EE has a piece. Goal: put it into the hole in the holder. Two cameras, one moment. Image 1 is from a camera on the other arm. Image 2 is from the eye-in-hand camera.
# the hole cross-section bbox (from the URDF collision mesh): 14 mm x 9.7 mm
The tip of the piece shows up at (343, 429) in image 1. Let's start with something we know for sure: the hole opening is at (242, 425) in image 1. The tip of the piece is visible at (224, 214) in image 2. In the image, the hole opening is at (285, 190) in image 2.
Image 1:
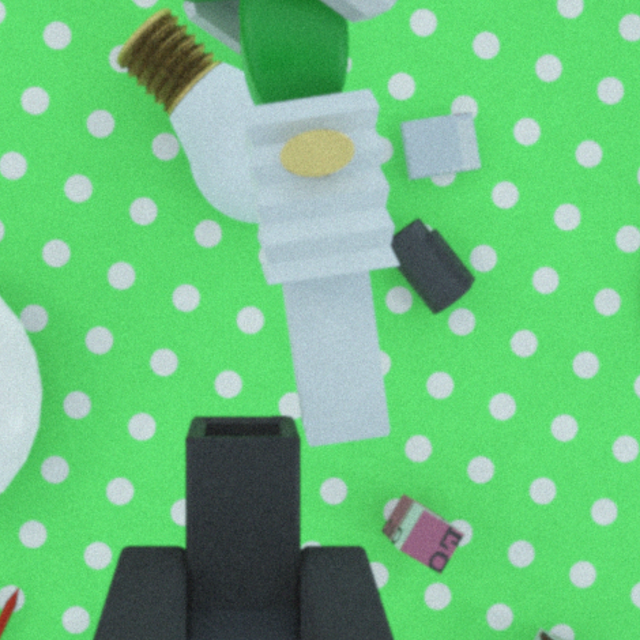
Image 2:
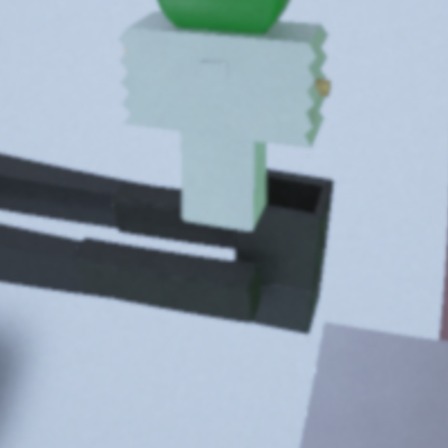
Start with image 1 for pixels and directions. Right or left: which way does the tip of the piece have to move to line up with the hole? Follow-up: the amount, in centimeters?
Left, 1.23 cm

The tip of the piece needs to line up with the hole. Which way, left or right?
Left

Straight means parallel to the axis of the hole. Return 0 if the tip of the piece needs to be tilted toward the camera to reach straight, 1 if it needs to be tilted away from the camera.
0

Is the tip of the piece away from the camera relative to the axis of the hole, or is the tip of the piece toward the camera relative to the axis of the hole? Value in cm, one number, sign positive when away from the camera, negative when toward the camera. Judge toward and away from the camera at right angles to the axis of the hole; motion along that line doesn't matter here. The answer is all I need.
-0.88

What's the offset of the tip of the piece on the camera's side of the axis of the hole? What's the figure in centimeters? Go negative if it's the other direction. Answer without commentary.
0.88
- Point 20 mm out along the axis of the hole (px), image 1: (242, 267)
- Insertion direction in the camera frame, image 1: [0.00, 1.00, 0.08]
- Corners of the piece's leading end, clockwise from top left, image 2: (200, 198), (262, 207), (251, 231), (185, 220)
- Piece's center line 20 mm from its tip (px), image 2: (224, 117)
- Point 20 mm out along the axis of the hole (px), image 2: (291, 105)
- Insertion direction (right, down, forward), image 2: [0.00, 0.87, 0.49]
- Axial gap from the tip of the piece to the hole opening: 0.11 cm
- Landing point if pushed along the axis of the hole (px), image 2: (224, 218)
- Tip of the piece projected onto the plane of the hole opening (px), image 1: (343, 438)
